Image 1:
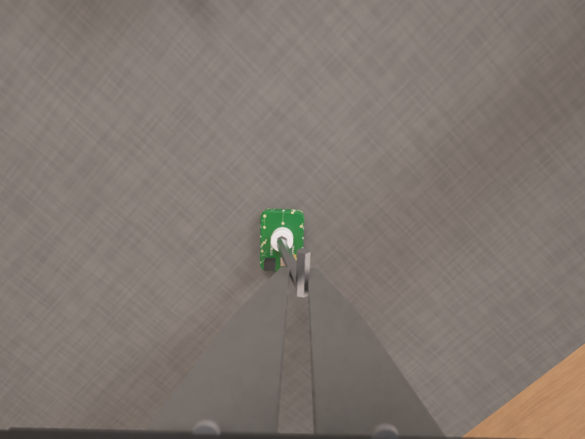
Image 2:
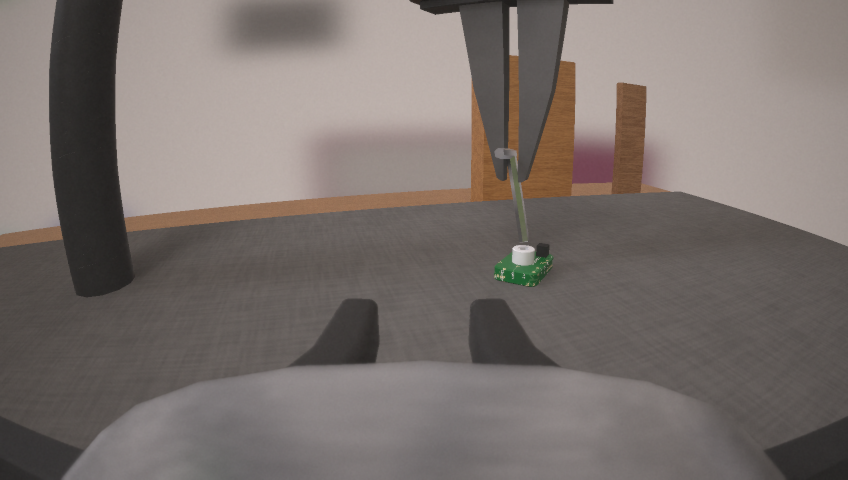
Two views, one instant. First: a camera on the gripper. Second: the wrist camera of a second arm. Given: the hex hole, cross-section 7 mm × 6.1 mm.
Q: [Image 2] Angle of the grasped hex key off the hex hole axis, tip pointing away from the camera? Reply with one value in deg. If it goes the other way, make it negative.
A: -10
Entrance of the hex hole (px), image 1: [281, 241]
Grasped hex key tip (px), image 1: [280, 242]
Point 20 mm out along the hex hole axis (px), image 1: [279, 252]
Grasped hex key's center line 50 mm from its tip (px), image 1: [300, 283]
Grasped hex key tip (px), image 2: [524, 241]
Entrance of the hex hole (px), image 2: [523, 248]
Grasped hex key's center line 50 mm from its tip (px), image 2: [512, 160]
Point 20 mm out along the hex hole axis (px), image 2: [525, 216]
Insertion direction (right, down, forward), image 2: [0.01, 0.95, 0.30]
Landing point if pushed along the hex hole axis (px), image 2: [524, 248]
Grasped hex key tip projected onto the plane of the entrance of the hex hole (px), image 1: [281, 240]
